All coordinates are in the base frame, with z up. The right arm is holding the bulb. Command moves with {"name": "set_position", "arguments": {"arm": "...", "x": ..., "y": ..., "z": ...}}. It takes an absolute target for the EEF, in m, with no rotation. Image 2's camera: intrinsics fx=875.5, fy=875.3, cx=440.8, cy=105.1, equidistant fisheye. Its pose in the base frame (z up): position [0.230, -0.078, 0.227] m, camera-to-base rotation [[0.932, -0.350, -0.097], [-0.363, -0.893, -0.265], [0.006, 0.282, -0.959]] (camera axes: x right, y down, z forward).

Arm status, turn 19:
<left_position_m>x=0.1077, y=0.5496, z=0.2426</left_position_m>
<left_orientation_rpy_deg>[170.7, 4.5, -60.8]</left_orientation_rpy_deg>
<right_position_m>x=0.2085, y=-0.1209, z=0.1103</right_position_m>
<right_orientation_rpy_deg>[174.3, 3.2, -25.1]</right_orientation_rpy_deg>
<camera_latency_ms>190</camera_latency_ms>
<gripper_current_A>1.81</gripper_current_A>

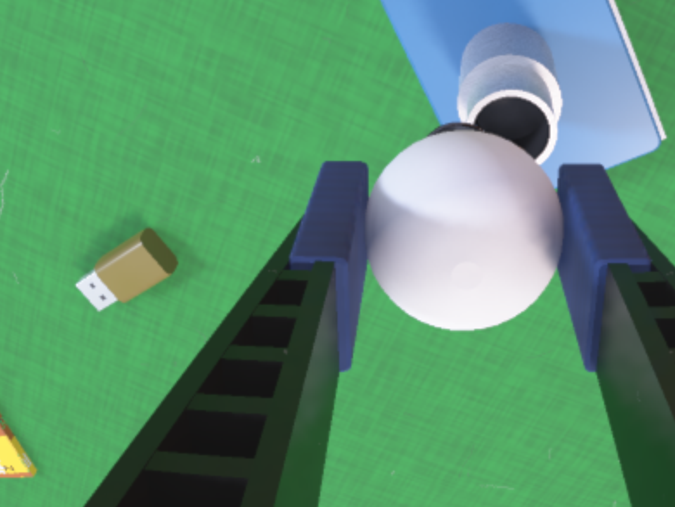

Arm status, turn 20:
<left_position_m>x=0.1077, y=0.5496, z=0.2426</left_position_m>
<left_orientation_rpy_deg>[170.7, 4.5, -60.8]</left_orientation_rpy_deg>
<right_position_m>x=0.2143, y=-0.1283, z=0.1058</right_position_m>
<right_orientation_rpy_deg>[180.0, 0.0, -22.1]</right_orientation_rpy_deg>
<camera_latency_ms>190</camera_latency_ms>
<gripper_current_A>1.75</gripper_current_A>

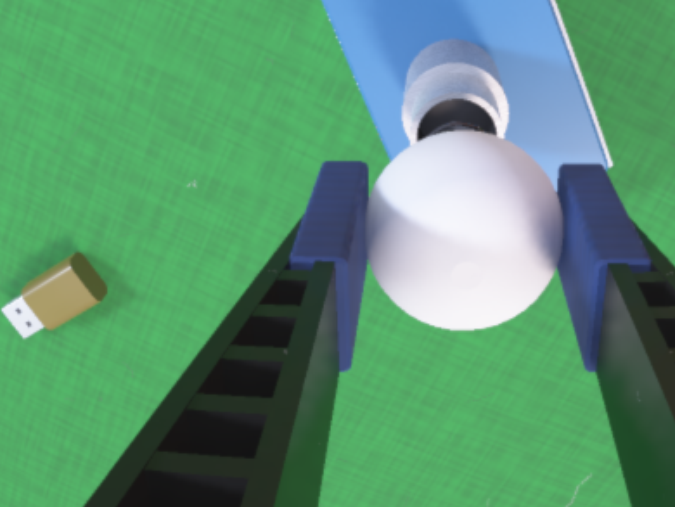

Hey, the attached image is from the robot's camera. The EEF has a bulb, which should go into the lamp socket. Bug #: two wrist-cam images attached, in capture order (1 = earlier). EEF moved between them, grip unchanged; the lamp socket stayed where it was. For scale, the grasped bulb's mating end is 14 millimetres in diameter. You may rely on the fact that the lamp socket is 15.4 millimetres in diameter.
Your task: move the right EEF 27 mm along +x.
{"name": "set_position", "arguments": {"arm": "right", "x": 0.2413, "y": -0.1283, "z": 0.1058}}
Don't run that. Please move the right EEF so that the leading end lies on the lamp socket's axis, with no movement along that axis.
{"name": "set_position", "arguments": {"arm": "right", "x": 0.2143, "y": -0.1283, "z": 0.1058}}
